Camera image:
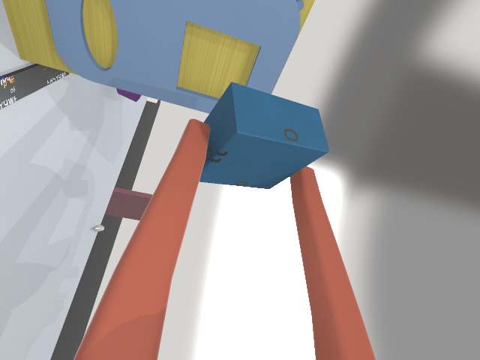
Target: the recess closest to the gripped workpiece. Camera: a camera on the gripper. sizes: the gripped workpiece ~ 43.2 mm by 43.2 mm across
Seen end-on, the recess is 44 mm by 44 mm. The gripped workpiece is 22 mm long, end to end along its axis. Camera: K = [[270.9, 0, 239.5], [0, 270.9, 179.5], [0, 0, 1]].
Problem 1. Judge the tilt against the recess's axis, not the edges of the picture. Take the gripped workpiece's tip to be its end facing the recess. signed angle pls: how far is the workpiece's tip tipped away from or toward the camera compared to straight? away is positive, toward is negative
-17°
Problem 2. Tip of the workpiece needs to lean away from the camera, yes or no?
Yes
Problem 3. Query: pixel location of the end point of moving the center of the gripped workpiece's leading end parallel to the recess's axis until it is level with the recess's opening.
[250, 61]
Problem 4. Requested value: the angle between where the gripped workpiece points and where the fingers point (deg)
18
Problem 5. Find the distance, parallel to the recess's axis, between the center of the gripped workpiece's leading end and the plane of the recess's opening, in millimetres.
61.3 mm
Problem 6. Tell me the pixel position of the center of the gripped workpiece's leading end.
[251, 125]
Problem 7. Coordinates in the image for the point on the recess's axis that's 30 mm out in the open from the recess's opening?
[211, 96]
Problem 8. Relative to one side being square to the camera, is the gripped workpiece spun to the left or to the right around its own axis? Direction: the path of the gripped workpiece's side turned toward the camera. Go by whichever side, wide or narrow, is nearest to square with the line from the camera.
Right
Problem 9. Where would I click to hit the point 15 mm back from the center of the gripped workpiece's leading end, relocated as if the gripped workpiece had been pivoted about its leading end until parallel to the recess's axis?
[251, 147]
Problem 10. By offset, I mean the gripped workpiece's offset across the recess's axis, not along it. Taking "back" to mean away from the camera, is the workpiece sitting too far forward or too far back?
too far forward
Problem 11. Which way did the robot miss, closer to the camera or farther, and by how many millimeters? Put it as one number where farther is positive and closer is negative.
-7.2 mm
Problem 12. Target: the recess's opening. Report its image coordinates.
[215, 69]
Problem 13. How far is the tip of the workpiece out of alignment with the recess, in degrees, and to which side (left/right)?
9 degrees, left
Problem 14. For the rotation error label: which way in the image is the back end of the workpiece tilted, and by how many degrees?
Right, 9°
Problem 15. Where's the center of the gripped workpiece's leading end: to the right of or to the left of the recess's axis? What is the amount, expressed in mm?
21.2 mm right
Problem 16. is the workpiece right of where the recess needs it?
yes
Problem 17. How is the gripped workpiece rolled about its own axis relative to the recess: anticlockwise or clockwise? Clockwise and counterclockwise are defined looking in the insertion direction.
Clockwise
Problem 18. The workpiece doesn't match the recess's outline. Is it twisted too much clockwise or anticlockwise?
clockwise
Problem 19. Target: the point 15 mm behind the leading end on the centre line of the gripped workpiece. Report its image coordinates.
[255, 153]
